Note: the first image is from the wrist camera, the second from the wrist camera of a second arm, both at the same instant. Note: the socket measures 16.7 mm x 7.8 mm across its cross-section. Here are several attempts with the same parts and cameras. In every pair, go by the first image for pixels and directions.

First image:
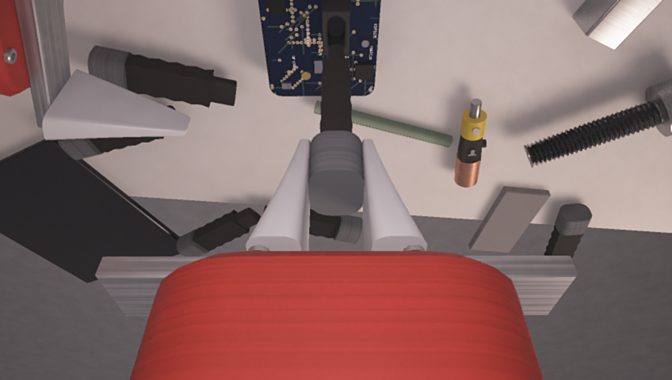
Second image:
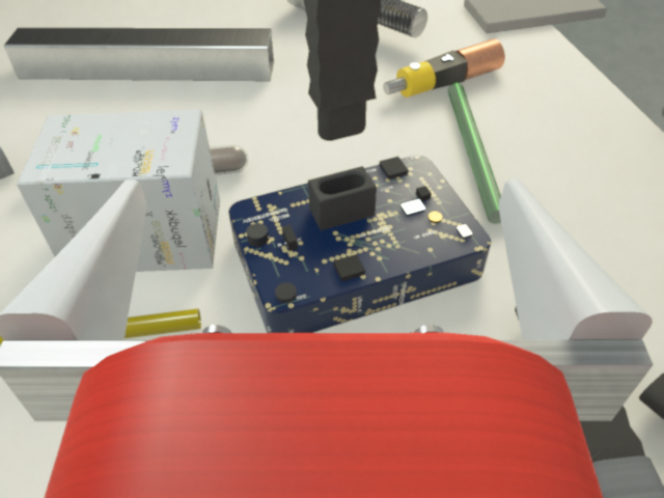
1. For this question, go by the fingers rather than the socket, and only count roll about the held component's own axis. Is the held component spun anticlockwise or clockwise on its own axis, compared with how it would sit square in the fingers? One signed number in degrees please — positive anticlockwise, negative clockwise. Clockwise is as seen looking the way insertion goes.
0
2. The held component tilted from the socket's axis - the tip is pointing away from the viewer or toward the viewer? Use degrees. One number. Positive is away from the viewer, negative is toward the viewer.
0
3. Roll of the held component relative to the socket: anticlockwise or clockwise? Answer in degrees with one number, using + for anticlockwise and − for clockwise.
0
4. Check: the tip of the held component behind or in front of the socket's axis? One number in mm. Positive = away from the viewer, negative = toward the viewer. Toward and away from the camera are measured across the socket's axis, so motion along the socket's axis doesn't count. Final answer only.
0.0
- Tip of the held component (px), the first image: [336, 60]
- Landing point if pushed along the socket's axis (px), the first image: [335, 34]

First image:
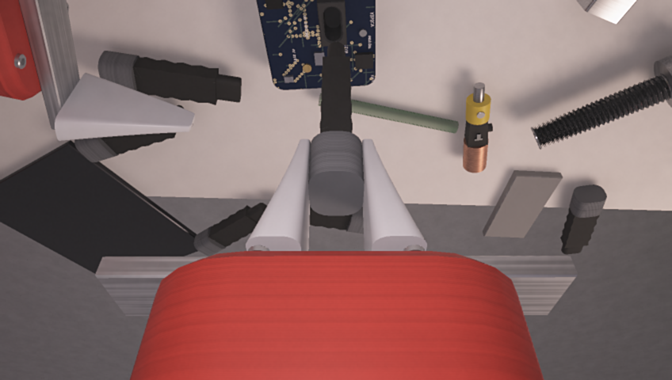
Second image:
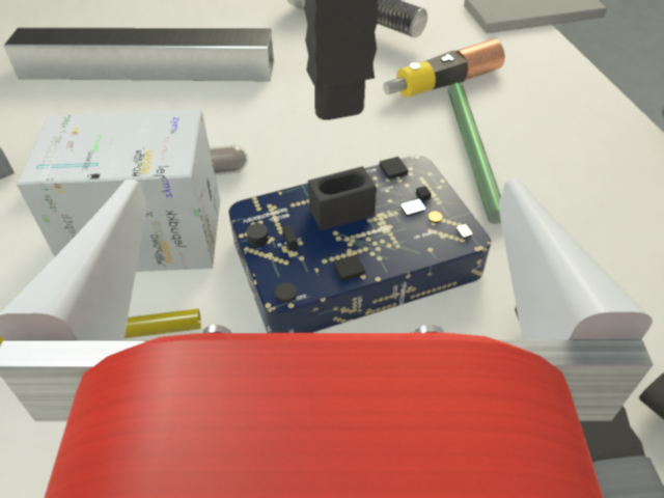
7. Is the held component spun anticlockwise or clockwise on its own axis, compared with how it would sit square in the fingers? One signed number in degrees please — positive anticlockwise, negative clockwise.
0
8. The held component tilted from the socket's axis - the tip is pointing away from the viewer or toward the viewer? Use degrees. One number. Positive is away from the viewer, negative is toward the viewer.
-1
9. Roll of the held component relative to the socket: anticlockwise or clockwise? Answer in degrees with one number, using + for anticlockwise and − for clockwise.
-4
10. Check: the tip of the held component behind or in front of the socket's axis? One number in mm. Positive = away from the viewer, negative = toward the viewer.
-0.2
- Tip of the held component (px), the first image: [336, 58]
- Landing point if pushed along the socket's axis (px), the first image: [336, 24]

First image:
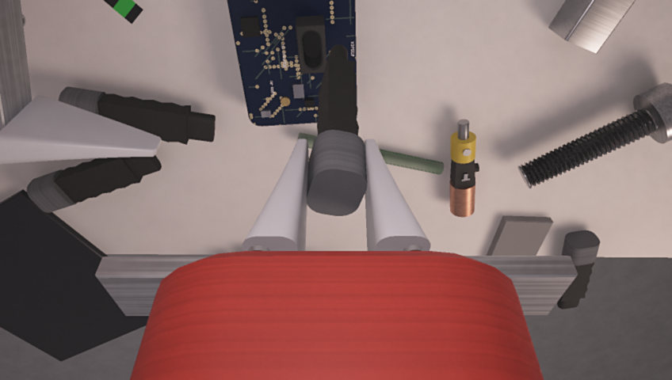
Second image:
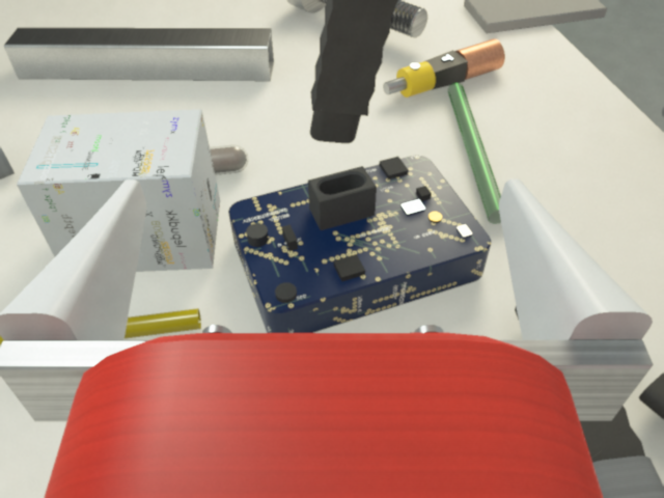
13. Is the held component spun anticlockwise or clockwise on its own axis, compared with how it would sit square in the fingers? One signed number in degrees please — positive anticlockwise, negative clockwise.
-14
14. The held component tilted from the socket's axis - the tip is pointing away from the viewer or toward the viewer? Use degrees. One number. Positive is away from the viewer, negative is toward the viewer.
-10
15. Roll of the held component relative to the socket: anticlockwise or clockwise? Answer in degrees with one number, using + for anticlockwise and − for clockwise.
-16
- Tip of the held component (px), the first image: [336, 60]
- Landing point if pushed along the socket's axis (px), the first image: [334, 49]
